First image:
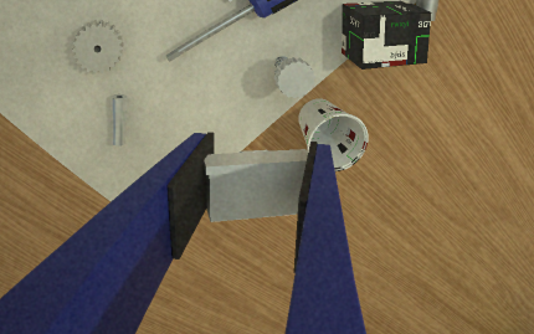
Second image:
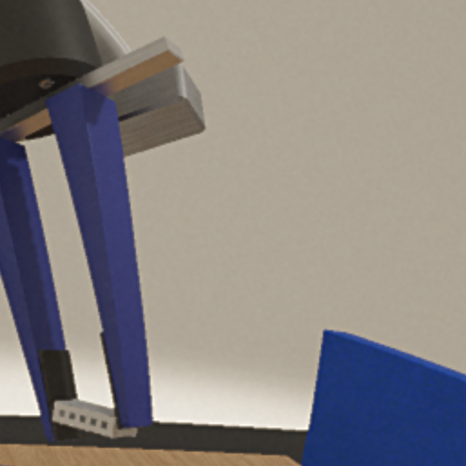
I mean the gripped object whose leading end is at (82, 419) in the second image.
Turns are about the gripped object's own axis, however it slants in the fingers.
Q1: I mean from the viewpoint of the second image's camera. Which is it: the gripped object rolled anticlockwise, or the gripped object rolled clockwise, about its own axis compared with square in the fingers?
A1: Clockwise

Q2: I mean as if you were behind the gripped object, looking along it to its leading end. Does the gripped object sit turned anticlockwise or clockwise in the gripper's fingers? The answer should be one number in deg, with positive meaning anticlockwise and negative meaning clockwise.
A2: 23
